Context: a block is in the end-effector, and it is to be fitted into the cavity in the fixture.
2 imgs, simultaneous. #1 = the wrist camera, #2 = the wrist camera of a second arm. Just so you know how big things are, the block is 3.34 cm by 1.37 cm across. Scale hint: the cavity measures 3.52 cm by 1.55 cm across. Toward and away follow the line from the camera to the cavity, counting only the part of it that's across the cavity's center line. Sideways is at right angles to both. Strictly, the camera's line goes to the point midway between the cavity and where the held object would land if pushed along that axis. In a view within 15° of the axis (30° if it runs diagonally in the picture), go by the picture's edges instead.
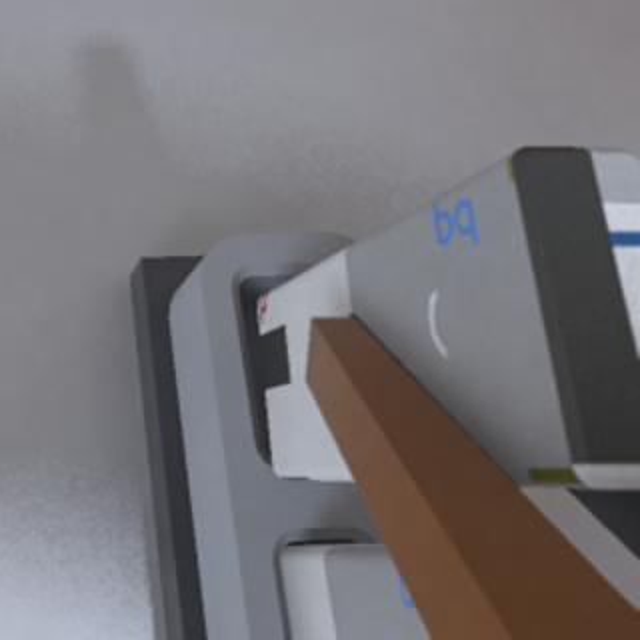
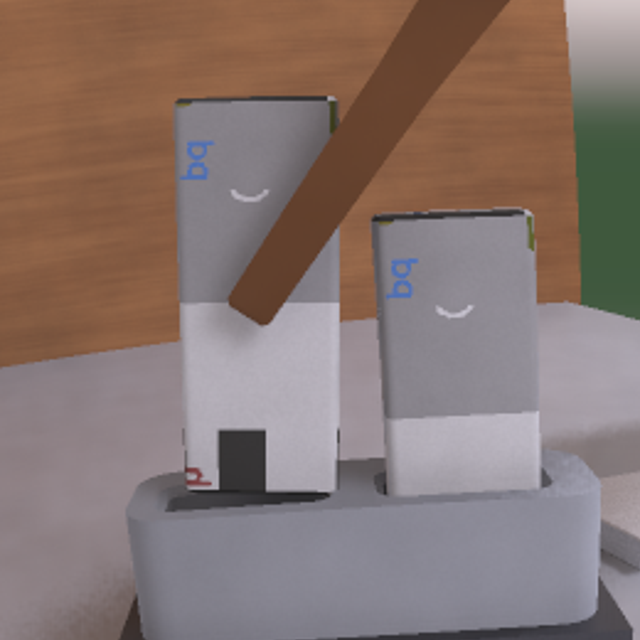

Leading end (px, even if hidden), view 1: (299, 384)
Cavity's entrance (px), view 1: (293, 361)
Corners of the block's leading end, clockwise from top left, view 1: (260, 300), (320, 301), (341, 473), (277, 473)
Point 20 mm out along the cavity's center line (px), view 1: (333, 339)
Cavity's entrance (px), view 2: (243, 492)
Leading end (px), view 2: (263, 485)
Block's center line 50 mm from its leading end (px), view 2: (260, 259)
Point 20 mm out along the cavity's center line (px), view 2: (235, 405)
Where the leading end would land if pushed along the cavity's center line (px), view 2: (263, 491)
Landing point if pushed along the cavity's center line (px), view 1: (297, 385)

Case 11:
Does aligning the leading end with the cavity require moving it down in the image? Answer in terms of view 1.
No

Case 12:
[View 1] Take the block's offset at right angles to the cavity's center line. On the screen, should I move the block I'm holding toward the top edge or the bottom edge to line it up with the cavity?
top

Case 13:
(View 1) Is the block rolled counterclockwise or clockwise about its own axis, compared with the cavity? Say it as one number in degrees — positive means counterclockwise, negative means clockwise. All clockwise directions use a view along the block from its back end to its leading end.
-2
